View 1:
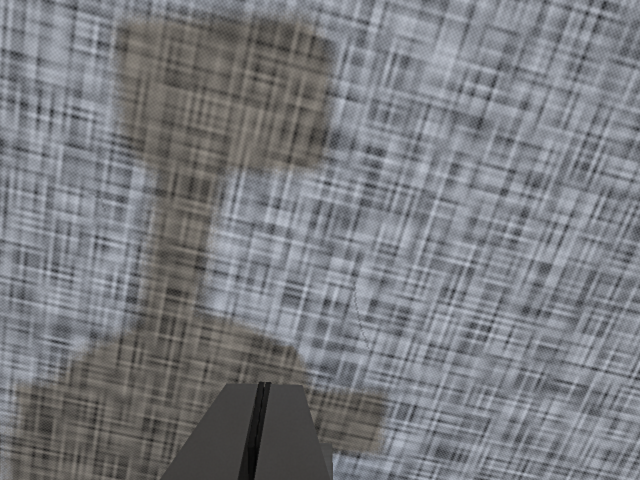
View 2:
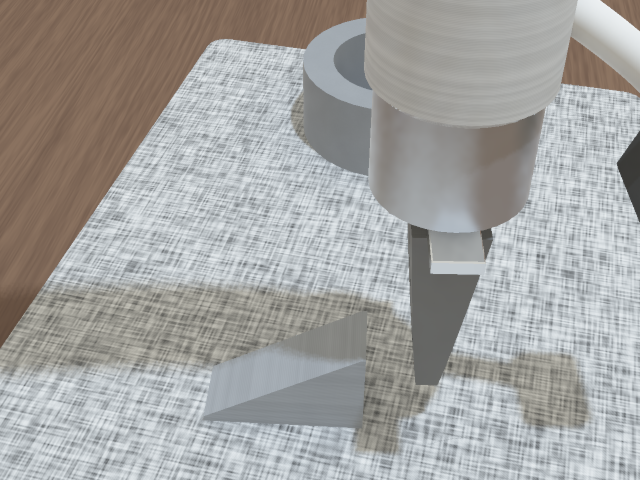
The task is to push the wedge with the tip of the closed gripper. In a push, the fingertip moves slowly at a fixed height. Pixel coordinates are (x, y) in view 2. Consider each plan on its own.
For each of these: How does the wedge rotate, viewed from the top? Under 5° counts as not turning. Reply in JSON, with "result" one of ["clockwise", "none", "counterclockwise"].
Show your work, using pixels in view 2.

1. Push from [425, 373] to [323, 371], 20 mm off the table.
Center of mass: [308, 377]
The line of the push goes through the center of mass.
That leaves almost no lever to turn it.
Answer: {"result": "none"}

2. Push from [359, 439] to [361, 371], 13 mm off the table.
Center of mass: [308, 377]
Looking along the push, its line passes 24 mm right of the center of mass.
Pushing on the right turns it counterclockwise.
Answer: {"result": "counterclockwise"}

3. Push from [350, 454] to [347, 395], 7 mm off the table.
Center of mass: [308, 377]
Looking along the push, its line passes 18 mm right of the center of mass.
Pushing on the right turns it counterclockwise.
Answer: {"result": "counterclockwise"}
